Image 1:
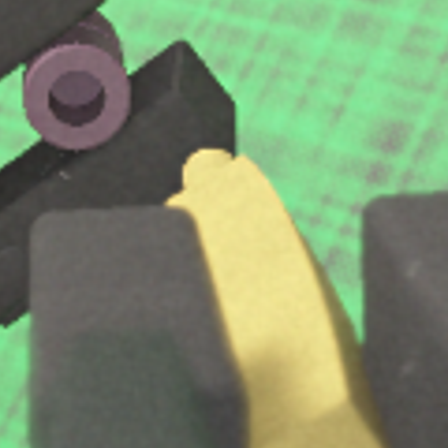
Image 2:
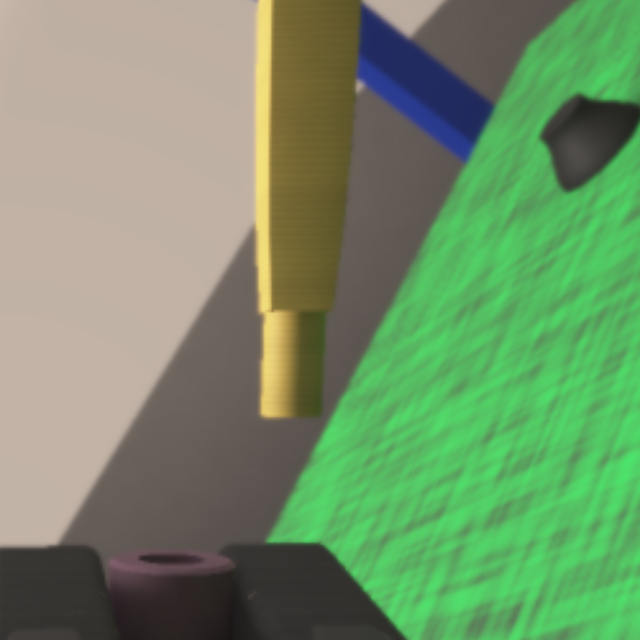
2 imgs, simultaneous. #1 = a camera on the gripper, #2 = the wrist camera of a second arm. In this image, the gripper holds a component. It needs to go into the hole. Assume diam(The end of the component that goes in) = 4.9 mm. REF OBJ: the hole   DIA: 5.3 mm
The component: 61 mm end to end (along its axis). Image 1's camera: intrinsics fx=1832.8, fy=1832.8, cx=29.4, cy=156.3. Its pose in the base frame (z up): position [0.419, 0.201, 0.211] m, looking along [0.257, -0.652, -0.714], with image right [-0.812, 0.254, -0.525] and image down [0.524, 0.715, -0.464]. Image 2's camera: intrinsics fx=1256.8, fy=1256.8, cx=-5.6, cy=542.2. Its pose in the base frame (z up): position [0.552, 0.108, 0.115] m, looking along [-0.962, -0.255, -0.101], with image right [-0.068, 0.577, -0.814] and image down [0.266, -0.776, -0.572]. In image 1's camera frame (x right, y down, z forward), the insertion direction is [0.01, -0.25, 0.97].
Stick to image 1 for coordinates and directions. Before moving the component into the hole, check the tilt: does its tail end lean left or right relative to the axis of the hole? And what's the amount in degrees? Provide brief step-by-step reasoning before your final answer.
Tip at [211, 175]
50 mm back along its center line: [286, 394]
If it were straight, that would be at [286, 394]
The difference has a component of 0.0 px right
At about 16.88 px/mm, that's 0.0 / 16.88 = 0.0 mm
Its tail end leans asin(0.0 / 50) = 0° that way
=> 0°
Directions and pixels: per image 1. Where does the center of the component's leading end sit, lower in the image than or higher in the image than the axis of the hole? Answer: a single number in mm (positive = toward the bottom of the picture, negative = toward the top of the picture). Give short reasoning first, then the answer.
Tip at [211, 175], hole at [76, 98]
Gap along the axis ≈ 11.0 mm
Pushed straight in, it lands at [200, 144]
Its miss has a component of 45.9 px toward the bottom of the picture
Scale that way ≈ 10.67 px/mm
Offset = 45.9 / 10.67 = 4.3 mm
=> 4.3
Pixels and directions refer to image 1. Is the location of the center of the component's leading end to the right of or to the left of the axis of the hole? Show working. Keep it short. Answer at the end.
Tip at [211, 175], hole at [76, 98]
Gap along the axis ≈ 11.0 mm
Pushed straight in, it lands at [200, 144]
Its miss has a component of 124.3 px right
Scale that way ≈ 10.96 px/mm
Offset = 124.3 / 10.96 = 11.3 mm
=> Right
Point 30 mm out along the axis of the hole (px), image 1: [84, 185]
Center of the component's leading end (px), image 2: [291, 416]
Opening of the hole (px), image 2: [171, 559]
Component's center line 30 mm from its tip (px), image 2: [306, 35]
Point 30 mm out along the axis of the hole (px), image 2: [181, 168]
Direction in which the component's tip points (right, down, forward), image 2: [0.00, 0.99, 0.15]
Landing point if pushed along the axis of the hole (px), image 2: [286, 547]
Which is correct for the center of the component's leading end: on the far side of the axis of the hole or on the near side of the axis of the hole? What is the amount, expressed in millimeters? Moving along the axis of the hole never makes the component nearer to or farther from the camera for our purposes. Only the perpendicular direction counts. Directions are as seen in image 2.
Far side, 8.0 mm
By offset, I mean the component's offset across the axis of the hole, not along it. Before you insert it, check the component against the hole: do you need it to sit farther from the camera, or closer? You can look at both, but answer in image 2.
Closer
